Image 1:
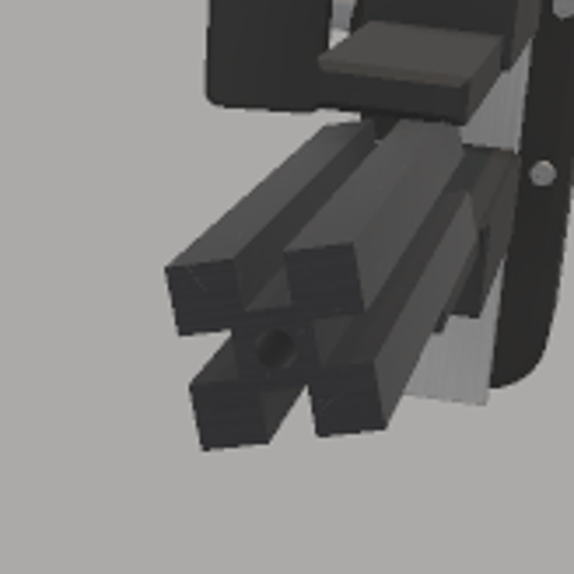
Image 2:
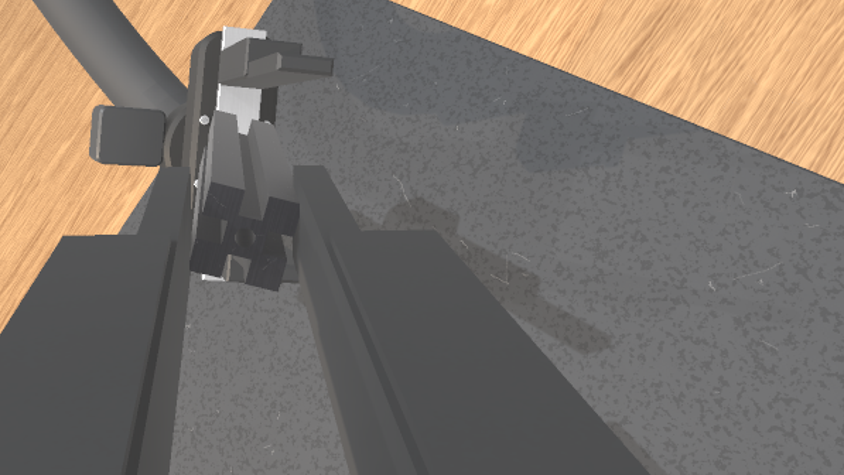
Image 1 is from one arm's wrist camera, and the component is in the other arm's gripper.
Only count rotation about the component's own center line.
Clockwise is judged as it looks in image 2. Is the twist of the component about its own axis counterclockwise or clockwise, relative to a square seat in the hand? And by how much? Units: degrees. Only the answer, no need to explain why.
Clockwise, 15.3 degrees
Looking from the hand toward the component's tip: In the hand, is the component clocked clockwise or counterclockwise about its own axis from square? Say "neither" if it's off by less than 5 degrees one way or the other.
Clockwise
